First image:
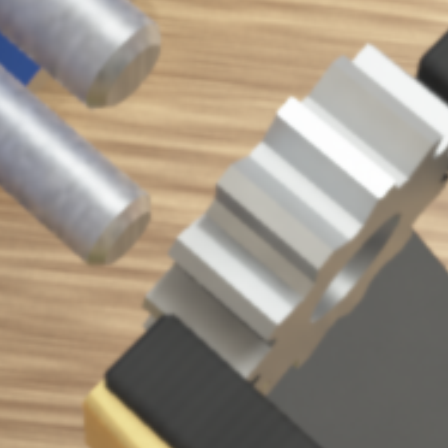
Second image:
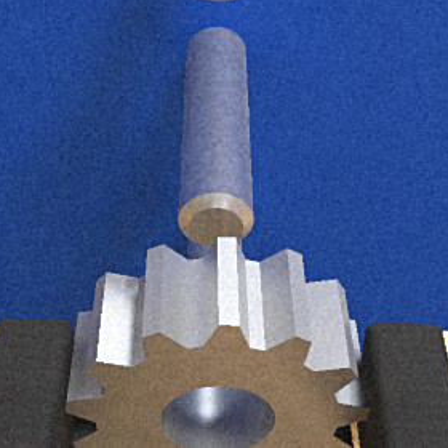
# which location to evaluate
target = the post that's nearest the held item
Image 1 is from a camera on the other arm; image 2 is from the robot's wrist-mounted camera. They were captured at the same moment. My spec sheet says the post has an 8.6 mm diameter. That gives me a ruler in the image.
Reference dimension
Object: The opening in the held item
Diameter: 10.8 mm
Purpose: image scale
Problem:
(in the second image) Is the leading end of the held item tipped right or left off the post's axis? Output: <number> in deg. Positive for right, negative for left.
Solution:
-1
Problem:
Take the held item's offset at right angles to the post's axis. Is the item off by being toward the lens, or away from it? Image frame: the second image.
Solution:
Away from the lens, 0.8 mm.
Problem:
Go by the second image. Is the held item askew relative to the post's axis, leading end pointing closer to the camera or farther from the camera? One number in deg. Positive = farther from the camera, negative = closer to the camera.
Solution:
-1
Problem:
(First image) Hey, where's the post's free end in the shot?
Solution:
[133, 75]
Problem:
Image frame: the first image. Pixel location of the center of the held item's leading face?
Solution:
[260, 187]
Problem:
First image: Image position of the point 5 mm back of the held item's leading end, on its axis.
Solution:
[310, 229]
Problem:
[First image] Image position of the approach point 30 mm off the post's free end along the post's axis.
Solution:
[425, 323]
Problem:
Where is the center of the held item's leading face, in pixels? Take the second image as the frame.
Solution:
[216, 332]
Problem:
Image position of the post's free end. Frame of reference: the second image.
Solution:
[215, 228]
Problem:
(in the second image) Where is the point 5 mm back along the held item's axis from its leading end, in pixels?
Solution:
[217, 376]
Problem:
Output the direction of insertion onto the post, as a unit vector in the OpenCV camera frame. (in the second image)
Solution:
[-0.01, -0.54, 0.84]
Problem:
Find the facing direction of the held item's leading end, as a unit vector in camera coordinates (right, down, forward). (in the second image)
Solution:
[-0.02, -0.56, 0.82]
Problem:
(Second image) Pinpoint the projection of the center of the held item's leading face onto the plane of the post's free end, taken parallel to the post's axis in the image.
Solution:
[216, 233]
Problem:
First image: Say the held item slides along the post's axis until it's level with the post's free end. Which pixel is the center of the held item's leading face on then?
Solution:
[134, 79]
